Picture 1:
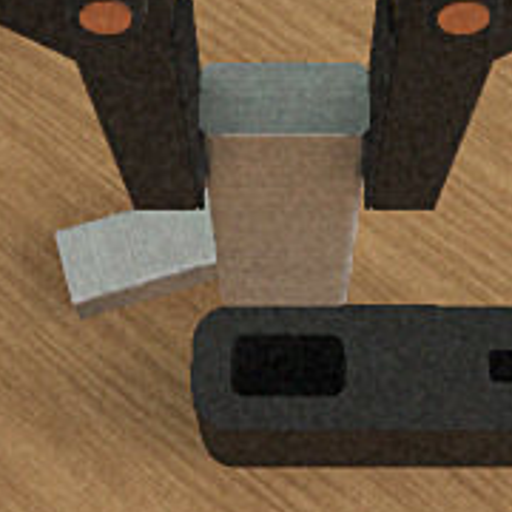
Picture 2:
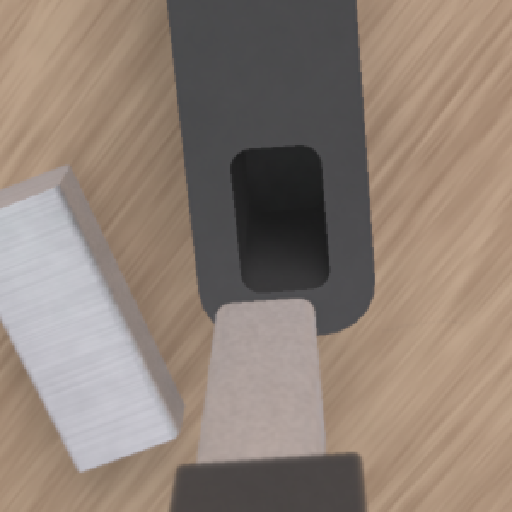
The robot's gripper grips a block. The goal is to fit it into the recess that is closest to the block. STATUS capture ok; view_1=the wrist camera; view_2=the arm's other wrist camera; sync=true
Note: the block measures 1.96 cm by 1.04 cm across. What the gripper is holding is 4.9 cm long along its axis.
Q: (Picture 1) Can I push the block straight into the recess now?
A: Yes. It's lined up and straight, so guide it straight in.
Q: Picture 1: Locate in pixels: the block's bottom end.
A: (284, 276)
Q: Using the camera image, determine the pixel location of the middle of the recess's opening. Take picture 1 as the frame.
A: (287, 365)
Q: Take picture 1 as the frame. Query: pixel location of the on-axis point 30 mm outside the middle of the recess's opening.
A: (288, 302)
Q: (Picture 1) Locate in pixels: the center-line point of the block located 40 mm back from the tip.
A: (284, 139)
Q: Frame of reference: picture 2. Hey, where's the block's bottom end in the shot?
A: (271, 384)
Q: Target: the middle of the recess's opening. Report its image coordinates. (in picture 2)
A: (280, 220)
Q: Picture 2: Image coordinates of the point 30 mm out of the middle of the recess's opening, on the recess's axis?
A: (277, 332)
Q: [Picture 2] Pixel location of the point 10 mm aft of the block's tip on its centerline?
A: (270, 445)
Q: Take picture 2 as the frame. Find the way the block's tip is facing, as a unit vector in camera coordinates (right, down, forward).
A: [0.00, -0.22, 0.97]
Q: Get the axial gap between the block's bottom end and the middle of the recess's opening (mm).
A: 39.1 mm
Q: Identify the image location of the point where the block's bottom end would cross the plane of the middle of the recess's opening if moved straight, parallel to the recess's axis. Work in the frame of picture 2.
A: (277, 225)
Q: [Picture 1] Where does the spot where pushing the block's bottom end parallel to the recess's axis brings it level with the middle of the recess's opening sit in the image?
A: (283, 362)
